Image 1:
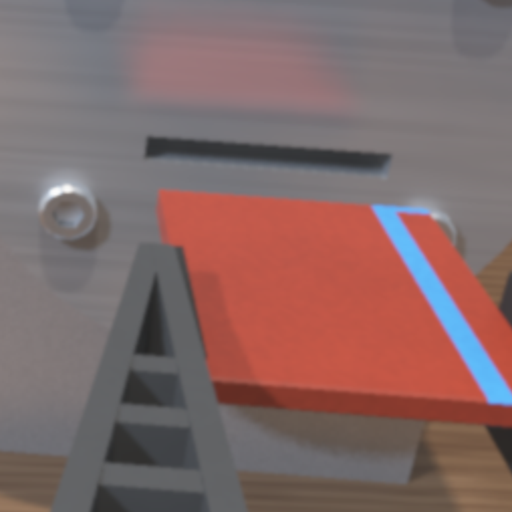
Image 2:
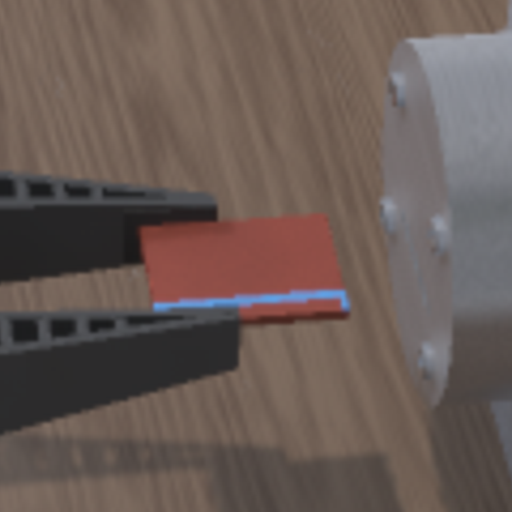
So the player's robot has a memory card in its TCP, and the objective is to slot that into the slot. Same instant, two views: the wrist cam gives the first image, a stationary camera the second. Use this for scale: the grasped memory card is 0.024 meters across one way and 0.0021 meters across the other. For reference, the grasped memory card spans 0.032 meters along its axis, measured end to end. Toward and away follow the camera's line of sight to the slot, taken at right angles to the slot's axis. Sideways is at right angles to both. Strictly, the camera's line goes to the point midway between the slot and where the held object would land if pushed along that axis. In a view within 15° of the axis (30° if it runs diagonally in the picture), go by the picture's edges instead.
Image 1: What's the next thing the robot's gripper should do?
It's lined up and straight, so slide it straight in.
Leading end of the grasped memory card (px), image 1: (290, 209)
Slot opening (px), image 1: (267, 157)
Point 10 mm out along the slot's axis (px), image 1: (284, 196)
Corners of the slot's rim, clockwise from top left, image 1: (146, 136), (392, 154), (387, 178), (143, 160)
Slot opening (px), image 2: (414, 260)
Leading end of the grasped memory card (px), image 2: (337, 265)
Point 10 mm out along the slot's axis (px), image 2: (356, 264)
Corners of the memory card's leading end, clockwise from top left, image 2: (326, 213), (350, 309), (349, 318), (325, 222)
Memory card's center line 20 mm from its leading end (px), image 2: (219, 274)
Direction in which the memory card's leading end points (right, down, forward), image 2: [0.98, -0.09, 0.19]
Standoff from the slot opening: 13.2 mm
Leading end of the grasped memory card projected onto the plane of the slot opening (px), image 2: (414, 259)
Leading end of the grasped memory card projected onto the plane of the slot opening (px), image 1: (266, 156)
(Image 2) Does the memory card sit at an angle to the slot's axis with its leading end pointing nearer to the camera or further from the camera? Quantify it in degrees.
0.1° further
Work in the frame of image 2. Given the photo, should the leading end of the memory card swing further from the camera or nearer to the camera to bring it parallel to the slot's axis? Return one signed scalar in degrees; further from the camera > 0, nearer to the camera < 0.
-0.1
